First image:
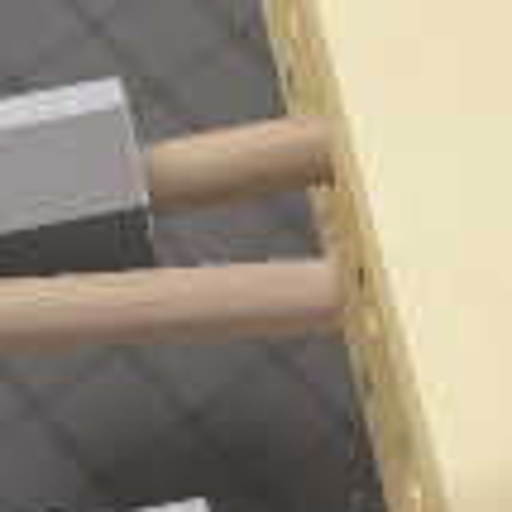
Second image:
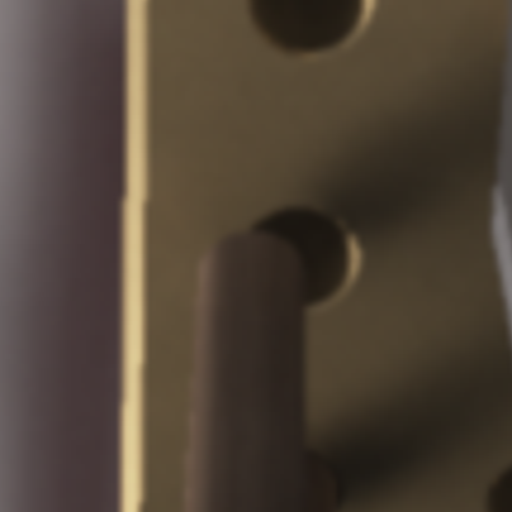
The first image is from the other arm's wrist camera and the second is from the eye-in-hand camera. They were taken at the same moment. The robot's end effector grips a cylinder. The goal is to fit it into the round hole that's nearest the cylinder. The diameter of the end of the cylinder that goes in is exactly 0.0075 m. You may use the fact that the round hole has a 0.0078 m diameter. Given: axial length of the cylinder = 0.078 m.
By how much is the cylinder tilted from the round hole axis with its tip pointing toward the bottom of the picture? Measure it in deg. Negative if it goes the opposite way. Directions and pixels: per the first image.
+7

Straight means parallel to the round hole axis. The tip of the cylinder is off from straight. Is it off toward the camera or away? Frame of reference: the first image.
toward

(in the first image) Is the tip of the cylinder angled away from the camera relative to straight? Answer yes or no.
no

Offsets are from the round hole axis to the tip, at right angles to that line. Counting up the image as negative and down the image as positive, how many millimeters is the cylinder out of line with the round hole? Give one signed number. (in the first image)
-1.5 mm

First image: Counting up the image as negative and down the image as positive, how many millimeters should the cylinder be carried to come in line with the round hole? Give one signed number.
+1.5 mm

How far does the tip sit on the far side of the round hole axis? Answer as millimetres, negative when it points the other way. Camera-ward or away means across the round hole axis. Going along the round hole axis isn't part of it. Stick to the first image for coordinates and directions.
-3.0

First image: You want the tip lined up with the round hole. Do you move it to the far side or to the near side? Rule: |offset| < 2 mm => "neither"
far side
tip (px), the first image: (343, 295)
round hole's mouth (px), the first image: (366, 305)
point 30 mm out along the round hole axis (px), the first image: (69, 364)
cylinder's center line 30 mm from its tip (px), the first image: (38, 315)
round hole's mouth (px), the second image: (298, 260)
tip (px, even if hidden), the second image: (252, 269)
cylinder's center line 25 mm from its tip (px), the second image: (246, 497)
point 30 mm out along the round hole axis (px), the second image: (297, 471)
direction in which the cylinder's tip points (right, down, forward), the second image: [0.10, -0.56, 0.82]
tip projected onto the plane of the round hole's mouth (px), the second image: (253, 255)
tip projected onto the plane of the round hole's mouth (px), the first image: (366, 290)
